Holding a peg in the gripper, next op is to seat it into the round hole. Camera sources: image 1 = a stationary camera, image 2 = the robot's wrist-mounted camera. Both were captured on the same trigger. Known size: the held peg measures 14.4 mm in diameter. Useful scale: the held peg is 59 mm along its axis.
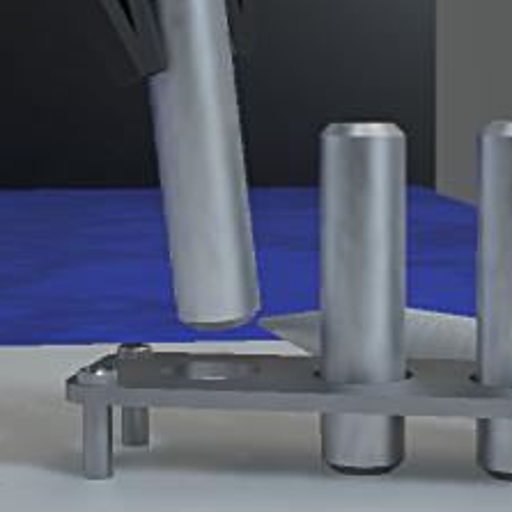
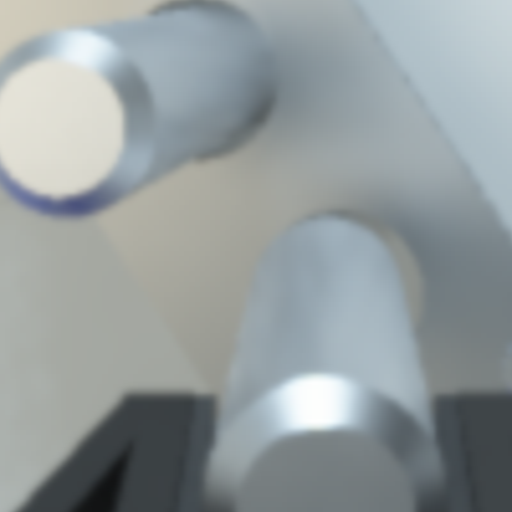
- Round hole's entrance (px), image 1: (211,370)
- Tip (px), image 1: (220,321)
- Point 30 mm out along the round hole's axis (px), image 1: (209,198)
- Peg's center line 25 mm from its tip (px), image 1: (203,180)
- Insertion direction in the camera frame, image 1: [0.01, 1.00, 0.05]
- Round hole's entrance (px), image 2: (340,293)
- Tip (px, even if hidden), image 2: (326,289)
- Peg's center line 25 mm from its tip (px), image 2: (326,357)
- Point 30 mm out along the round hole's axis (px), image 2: (284,376)
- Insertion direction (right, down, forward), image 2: [0.14, 0.00, 0.99]
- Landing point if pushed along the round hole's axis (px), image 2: (340,269)
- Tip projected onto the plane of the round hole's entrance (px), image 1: (220,372)

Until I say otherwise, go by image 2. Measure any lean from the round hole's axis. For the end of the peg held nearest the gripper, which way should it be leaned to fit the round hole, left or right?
left

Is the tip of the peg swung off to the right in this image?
No.

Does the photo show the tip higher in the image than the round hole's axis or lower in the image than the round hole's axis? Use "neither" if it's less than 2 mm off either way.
Higher

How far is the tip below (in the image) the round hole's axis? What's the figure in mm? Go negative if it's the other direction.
-2.4

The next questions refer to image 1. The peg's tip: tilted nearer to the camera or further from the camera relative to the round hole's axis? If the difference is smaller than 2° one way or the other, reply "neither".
Further

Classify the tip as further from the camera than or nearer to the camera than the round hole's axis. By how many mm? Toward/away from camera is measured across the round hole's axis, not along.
1.8 mm nearer

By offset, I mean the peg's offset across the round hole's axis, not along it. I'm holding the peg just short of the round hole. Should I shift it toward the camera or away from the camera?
I should shift it away from the camera.

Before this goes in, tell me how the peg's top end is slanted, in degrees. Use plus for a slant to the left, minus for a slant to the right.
+6°

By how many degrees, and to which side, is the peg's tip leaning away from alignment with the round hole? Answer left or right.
6 degrees, right
